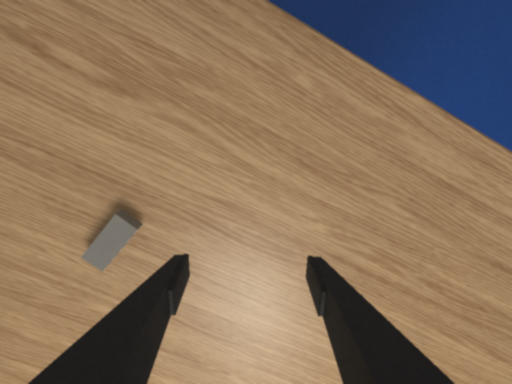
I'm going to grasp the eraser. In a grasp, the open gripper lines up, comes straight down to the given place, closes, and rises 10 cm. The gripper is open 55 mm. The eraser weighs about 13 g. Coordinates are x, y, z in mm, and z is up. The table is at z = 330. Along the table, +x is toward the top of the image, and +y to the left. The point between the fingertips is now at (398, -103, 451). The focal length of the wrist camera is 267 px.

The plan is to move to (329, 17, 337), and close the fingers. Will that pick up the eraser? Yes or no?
No

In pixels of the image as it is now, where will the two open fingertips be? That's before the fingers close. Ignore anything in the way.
(94, 262) and (152, 263)

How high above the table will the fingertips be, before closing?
7 mm

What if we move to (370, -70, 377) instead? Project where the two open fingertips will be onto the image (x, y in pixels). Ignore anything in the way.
(170, 243) and (242, 244)

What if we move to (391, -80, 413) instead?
(166, 240) and (256, 242)

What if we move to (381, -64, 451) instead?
(111, 296) and (224, 297)

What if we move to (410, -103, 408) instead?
(203, 207) and (293, 209)
